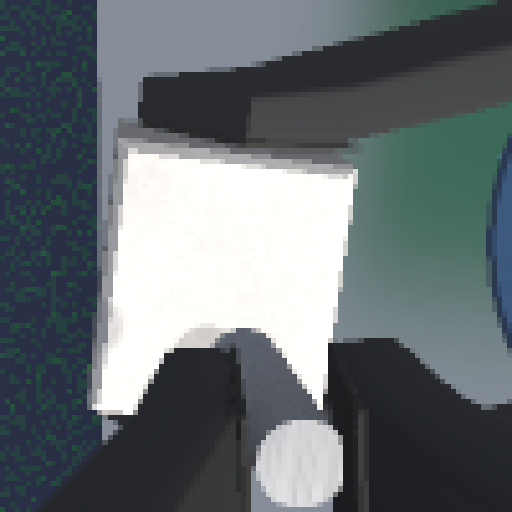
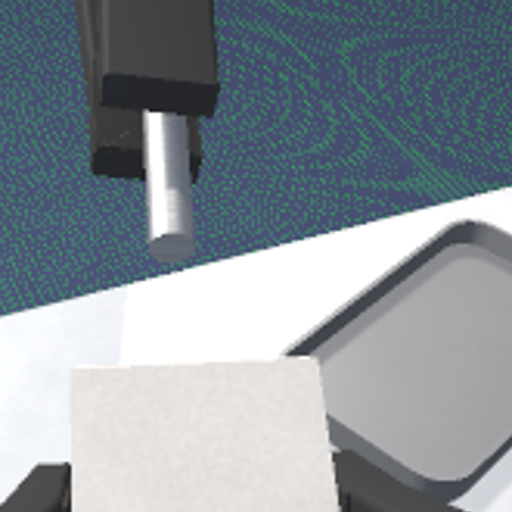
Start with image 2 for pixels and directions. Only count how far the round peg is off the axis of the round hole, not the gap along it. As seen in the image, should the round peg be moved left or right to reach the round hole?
Left
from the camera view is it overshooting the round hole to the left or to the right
to the right
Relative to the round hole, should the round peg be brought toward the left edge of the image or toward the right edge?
It should be brought toward the left edge.
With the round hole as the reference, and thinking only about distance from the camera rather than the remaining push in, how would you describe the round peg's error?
Closer to the camera than the target
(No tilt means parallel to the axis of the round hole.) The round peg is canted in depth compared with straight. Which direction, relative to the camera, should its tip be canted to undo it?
Toward the camera
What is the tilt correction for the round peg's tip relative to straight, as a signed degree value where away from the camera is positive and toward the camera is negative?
-3°
